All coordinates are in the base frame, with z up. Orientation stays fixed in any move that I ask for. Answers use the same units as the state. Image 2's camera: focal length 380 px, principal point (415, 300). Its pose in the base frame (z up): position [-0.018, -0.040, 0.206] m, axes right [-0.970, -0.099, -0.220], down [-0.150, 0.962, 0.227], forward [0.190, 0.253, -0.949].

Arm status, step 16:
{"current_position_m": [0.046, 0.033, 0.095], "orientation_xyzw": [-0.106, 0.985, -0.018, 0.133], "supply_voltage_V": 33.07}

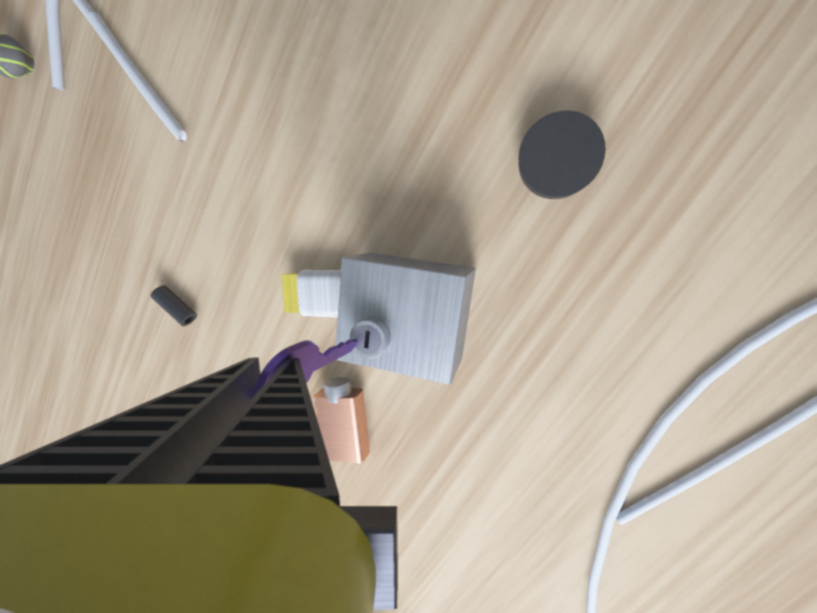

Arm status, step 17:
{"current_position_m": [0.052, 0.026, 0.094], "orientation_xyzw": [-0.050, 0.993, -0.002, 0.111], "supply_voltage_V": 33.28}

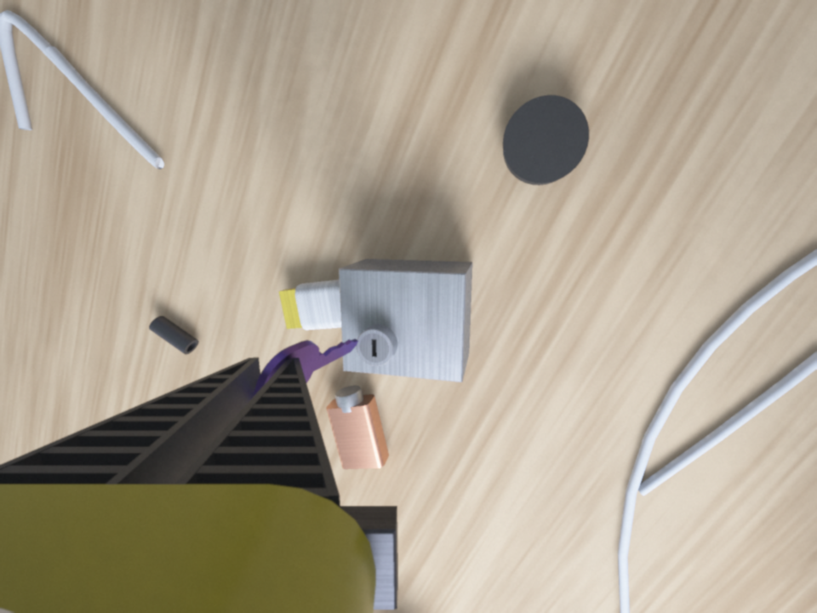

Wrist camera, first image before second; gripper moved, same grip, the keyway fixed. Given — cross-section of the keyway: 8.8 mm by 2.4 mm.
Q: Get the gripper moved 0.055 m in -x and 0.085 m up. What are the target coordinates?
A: [-0.003, 0.026, 0.179]
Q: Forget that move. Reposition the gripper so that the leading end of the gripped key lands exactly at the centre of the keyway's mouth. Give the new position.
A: [0.043, 0.028, 0.094]
